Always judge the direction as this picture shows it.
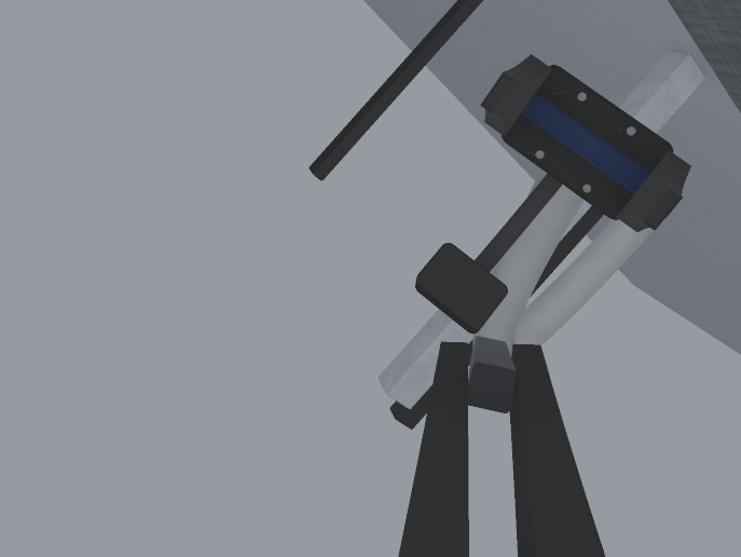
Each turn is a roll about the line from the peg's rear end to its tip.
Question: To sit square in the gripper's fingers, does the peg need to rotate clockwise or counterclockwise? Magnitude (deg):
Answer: Counterclockwise, 10°
